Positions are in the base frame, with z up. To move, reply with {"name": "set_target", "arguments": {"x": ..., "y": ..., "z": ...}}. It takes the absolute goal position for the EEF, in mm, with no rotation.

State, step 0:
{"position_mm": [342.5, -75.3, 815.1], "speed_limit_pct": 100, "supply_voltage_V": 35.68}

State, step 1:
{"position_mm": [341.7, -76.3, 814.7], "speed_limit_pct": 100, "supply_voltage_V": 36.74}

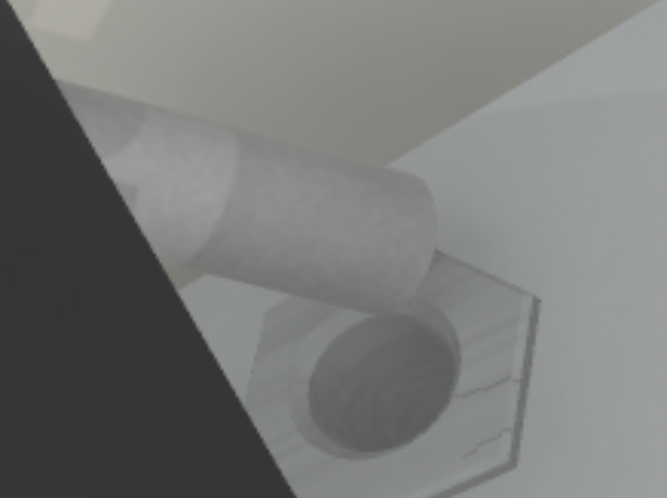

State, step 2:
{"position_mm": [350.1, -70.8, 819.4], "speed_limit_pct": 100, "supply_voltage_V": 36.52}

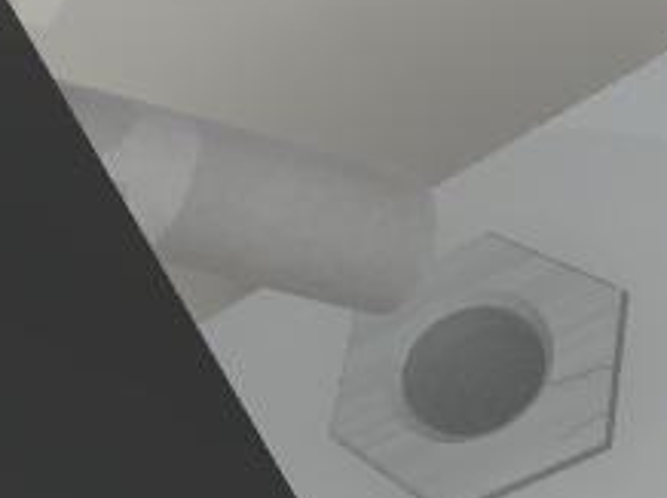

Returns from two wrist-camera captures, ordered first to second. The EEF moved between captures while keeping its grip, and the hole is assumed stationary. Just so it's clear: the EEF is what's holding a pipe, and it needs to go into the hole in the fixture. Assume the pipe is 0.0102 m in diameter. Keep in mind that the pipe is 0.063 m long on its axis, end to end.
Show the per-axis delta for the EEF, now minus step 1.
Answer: [8.4, 5.5, 4.7]
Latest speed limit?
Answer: 100%
